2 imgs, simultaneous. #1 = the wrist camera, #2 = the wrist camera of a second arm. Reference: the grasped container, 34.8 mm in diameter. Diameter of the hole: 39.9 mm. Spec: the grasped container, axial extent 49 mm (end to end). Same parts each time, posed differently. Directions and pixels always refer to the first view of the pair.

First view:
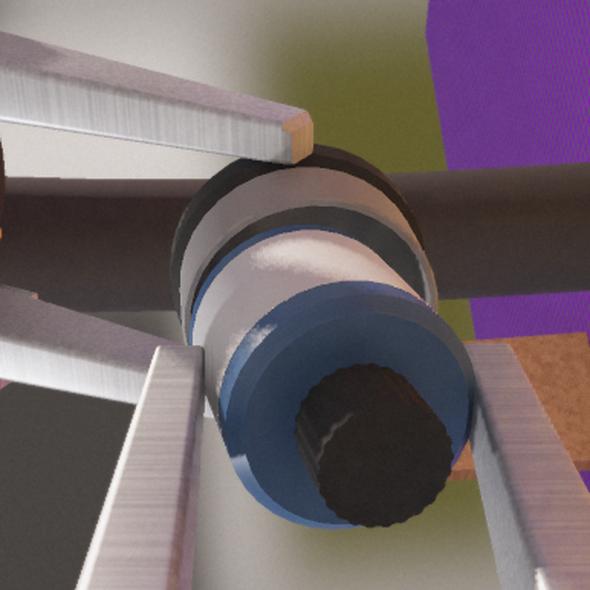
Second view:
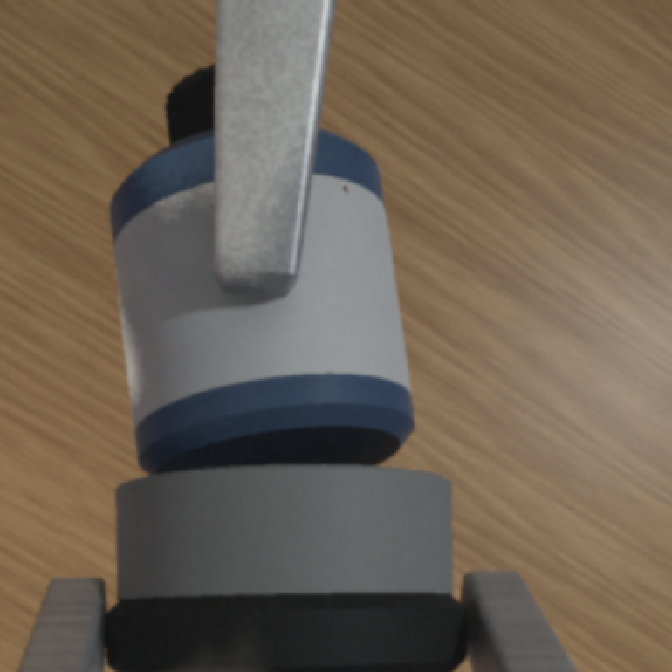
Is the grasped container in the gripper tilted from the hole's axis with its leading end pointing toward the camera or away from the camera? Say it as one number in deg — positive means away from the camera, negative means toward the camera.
4

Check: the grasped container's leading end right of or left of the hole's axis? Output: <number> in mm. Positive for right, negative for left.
-2.9

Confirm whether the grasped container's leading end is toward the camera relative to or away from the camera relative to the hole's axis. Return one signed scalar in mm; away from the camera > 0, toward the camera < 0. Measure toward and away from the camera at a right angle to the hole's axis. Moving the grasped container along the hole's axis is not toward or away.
-1.3

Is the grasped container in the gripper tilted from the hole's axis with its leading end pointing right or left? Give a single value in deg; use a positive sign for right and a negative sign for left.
-8

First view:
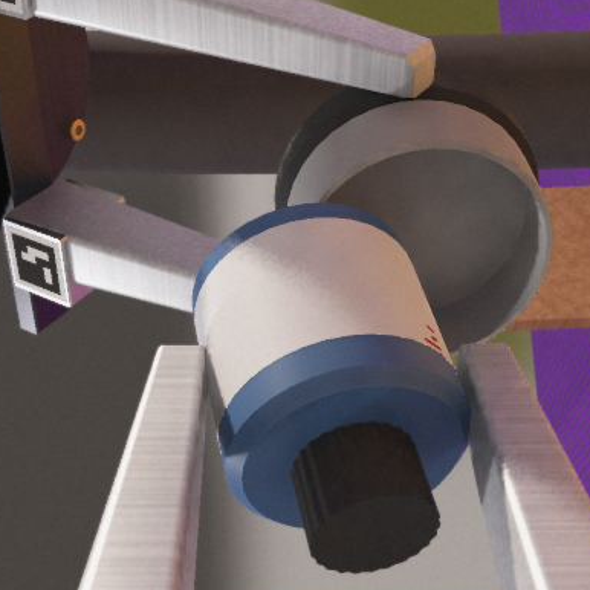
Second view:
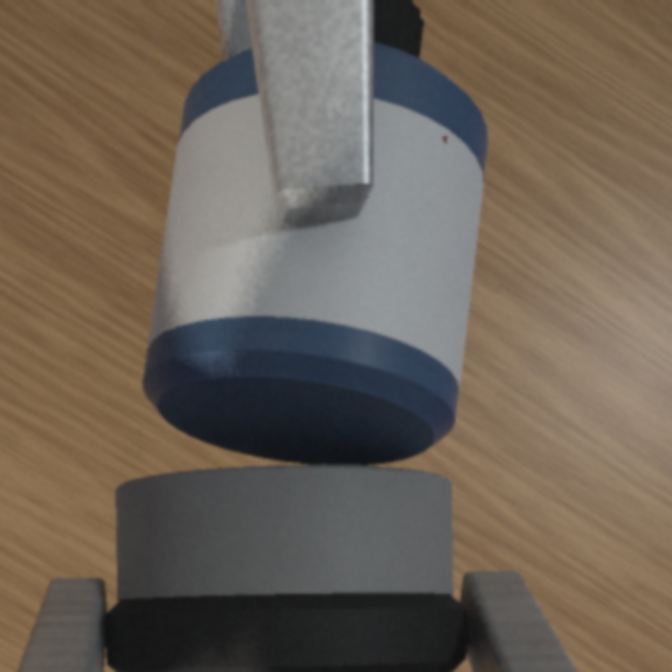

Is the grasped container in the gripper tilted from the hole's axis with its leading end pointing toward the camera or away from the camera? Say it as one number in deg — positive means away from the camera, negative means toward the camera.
-10

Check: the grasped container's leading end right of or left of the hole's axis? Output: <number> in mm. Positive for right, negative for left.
-19.9

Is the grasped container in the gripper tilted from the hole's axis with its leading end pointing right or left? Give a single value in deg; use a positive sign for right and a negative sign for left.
-5

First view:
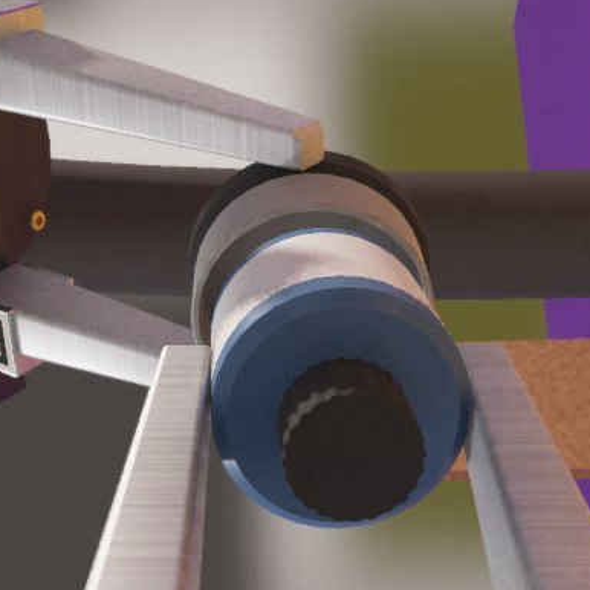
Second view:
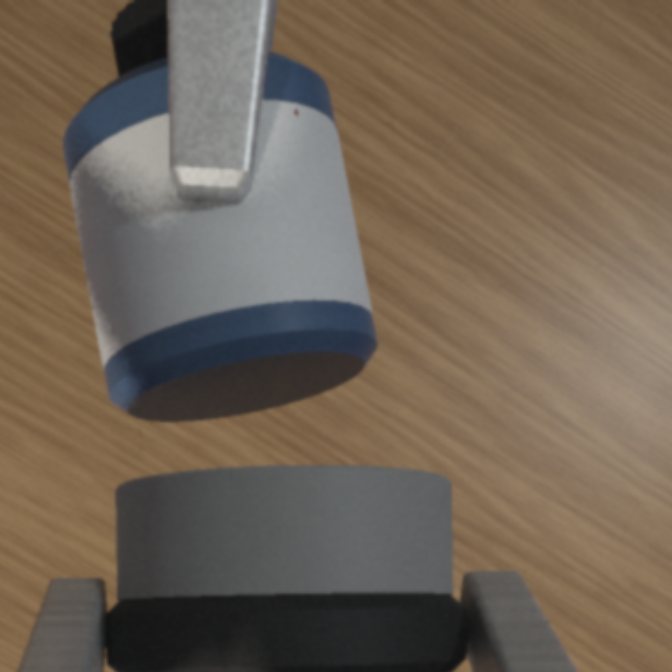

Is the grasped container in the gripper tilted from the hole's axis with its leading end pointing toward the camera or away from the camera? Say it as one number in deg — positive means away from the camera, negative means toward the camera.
9

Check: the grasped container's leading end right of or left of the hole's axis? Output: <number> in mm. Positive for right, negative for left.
0.7

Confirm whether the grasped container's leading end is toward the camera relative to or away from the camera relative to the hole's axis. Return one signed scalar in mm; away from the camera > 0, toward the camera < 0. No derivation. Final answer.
-4.3

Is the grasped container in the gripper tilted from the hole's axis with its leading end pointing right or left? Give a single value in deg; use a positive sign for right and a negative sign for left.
-3

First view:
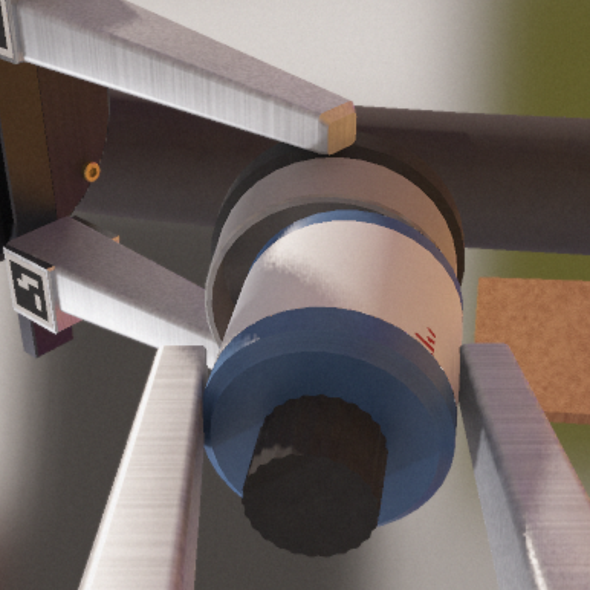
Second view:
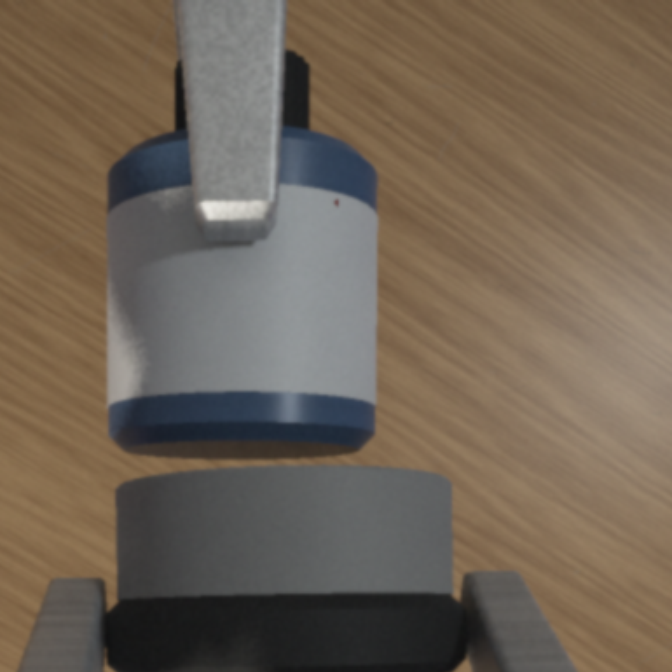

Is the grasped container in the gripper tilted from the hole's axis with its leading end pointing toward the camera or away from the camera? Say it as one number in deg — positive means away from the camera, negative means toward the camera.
-1

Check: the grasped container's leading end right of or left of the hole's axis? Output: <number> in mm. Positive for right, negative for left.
3.7

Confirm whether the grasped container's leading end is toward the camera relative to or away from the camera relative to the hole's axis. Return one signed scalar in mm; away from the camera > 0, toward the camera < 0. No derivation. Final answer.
-5.3

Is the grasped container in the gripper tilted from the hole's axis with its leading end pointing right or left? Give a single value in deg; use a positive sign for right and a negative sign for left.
3
